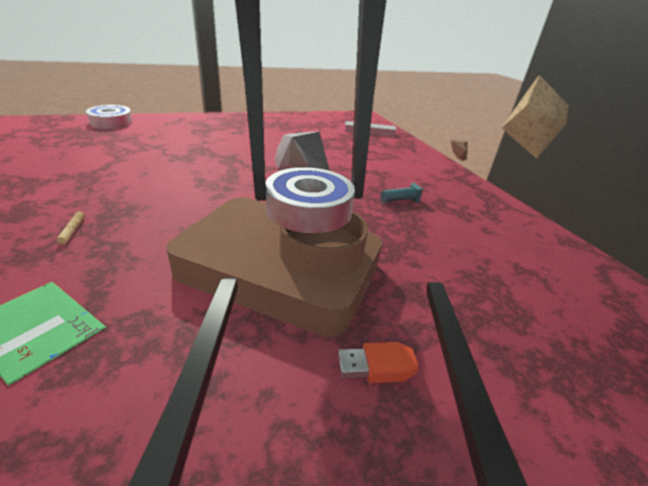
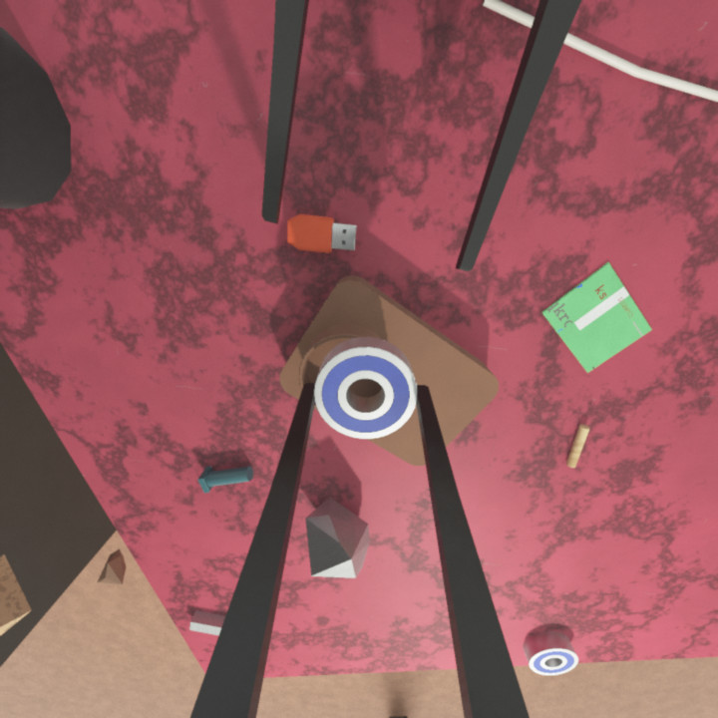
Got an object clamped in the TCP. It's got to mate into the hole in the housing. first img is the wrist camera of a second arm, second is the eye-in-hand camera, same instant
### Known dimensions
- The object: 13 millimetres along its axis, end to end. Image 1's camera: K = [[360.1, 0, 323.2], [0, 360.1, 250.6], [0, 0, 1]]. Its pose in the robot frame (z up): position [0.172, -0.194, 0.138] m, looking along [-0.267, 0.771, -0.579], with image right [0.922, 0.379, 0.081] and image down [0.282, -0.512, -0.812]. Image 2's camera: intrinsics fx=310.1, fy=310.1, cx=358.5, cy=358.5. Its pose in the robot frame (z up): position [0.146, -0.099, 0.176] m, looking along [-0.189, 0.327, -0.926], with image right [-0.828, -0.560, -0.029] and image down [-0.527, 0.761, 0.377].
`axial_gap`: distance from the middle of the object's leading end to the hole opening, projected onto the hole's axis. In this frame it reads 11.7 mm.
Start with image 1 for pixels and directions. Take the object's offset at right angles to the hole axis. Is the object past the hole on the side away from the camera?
No

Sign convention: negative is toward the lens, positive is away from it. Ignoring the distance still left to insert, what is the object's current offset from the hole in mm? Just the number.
-7.1
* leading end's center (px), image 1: (309, 209)
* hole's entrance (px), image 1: (324, 223)
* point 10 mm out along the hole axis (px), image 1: (325, 207)
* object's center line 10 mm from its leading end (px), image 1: (310, 191)
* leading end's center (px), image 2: (365, 381)
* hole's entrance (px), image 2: (346, 380)
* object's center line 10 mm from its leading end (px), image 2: (365, 392)
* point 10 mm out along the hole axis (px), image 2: (344, 389)
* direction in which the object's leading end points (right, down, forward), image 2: [0.03, -0.38, 0.93]
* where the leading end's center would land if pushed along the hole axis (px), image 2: (366, 371)
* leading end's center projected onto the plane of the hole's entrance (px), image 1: (307, 229)

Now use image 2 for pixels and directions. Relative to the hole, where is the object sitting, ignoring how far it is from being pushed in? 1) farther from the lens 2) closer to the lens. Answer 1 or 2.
2
